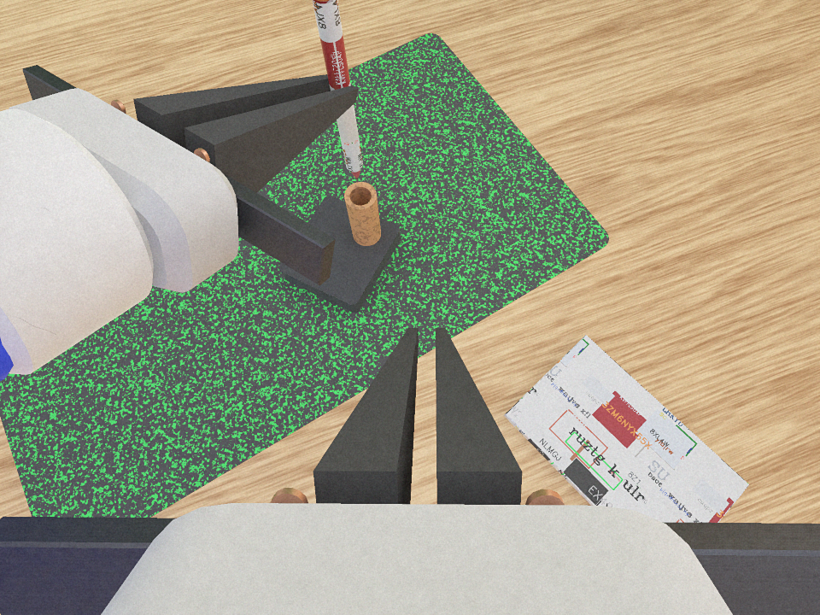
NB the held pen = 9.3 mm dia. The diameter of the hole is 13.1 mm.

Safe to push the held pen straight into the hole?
Yes. It's lined up and straight, so slide it straight in.
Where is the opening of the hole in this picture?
[360, 195]
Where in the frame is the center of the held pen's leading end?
[357, 179]
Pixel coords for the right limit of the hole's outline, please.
[371, 193]
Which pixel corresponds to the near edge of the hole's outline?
[362, 204]
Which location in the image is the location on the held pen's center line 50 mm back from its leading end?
[345, 117]
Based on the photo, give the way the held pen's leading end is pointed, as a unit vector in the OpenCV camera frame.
[0.01, 0.36, 0.93]
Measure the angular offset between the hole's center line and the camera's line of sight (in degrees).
34°
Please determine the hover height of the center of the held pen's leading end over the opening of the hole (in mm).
15.9 mm
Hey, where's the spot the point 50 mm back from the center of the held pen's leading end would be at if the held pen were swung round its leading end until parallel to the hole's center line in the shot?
[346, 117]
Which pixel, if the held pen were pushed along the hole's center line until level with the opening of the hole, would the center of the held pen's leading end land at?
[359, 194]
